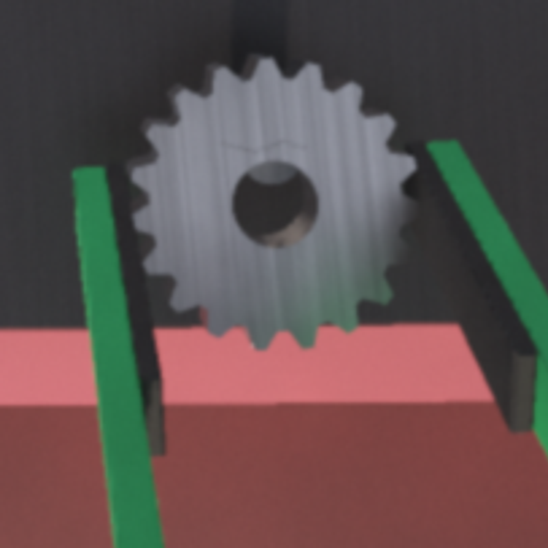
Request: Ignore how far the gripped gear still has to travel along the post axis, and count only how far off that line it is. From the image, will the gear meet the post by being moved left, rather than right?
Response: No
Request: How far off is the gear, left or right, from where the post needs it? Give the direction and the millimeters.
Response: 1.2 mm left
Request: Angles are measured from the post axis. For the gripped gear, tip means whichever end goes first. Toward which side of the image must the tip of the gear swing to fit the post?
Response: Right
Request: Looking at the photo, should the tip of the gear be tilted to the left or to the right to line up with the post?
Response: To the right.
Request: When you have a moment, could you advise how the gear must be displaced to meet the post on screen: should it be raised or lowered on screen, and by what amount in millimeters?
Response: Raised, 4.6 mm
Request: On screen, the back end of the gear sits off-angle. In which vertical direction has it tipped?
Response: Up
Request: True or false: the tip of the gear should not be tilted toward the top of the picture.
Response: False
